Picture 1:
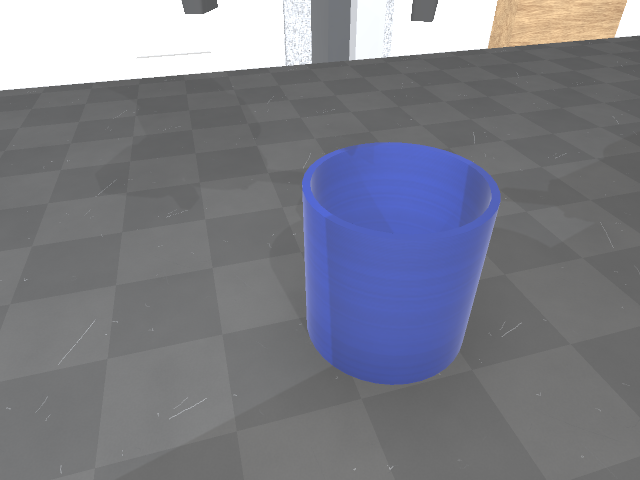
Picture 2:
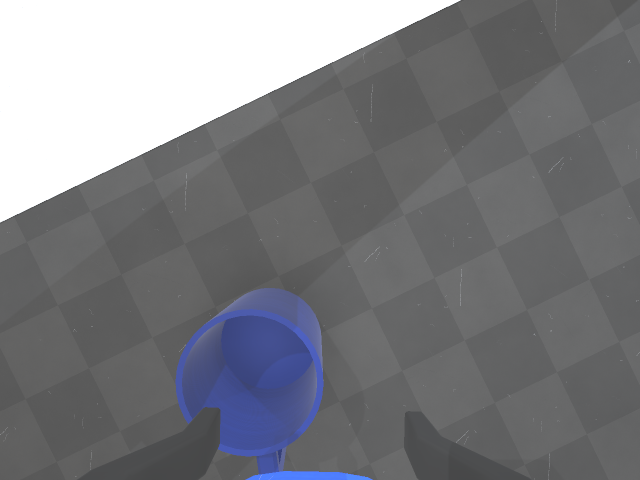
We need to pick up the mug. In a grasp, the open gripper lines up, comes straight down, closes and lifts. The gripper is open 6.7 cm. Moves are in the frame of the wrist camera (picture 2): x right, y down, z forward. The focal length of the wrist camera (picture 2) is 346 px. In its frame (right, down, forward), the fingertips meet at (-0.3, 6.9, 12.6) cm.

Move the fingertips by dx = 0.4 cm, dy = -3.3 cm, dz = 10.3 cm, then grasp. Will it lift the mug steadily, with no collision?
No

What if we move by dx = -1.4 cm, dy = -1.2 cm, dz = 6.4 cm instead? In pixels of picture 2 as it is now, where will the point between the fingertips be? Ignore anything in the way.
(289, 344)

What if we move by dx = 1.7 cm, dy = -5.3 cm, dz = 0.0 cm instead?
(358, 284)

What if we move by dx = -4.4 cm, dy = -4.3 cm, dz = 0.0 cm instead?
(192, 312)

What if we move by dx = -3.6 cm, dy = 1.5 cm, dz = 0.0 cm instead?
(212, 469)
